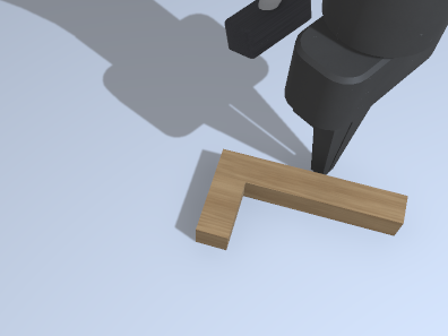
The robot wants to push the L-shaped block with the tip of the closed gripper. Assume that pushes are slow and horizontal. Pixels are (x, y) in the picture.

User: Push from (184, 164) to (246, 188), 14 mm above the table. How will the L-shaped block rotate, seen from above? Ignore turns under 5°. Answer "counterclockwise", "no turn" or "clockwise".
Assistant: no turn
